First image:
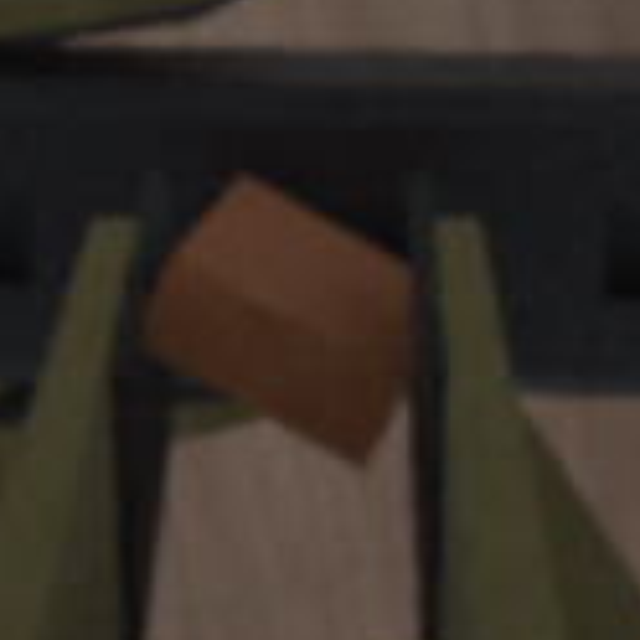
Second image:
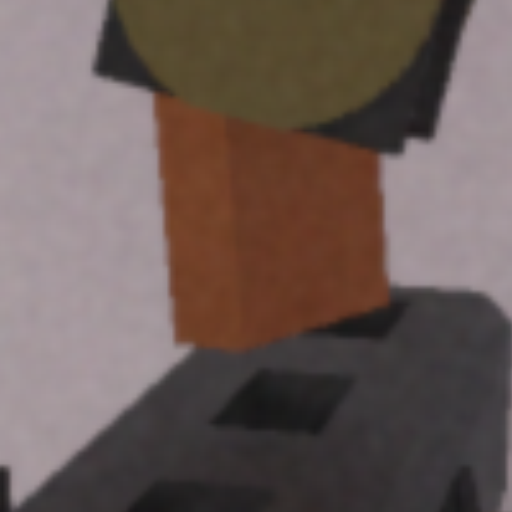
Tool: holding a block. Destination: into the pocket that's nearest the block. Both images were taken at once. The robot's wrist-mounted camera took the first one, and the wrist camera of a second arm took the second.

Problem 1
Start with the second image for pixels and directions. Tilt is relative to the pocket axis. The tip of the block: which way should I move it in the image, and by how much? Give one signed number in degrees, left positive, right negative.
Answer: 6°
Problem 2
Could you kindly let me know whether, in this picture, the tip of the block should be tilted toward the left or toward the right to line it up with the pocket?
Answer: The tip should be tilted toward the left.
